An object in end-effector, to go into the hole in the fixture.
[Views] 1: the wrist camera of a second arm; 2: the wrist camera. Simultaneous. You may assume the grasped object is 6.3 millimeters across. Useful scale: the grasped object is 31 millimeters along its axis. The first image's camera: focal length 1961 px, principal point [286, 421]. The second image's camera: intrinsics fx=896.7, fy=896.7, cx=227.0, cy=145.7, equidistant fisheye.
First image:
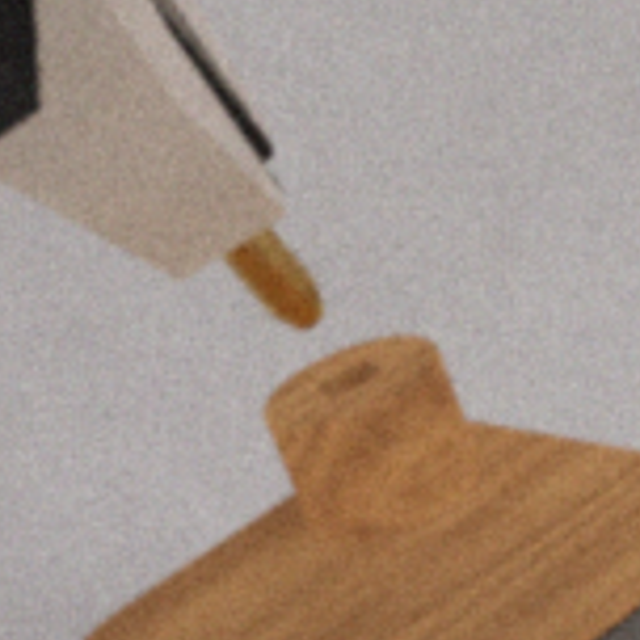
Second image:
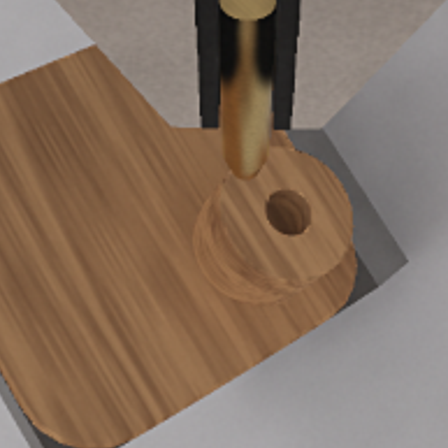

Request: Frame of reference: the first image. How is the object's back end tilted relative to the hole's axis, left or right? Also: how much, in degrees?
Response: left, 15 degrees
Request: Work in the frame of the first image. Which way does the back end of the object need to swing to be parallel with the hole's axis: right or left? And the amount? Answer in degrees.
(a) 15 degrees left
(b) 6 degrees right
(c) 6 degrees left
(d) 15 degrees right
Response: d
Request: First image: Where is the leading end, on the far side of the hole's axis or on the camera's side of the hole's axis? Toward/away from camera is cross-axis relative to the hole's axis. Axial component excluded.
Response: camera's side
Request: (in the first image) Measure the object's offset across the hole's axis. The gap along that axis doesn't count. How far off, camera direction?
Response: 11 mm too close to the camera.
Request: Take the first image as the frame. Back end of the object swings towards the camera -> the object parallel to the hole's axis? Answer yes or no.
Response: no
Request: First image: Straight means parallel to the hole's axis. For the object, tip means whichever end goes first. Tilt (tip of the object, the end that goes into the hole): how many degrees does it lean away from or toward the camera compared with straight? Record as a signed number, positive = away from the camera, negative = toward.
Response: 17°
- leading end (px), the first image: [310, 317]
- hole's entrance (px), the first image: [348, 378]
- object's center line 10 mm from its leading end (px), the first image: [258, 257]
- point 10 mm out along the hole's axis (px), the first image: [317, 301]
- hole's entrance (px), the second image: [289, 211]
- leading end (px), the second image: [245, 169]
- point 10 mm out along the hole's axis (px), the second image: [314, 187]
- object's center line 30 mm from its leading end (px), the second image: [247, 4]
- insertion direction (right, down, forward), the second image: [-0.30, 0.40, 0.87]
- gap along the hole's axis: 12 mm
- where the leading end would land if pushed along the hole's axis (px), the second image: [219, 199]
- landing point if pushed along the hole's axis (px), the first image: [349, 414]
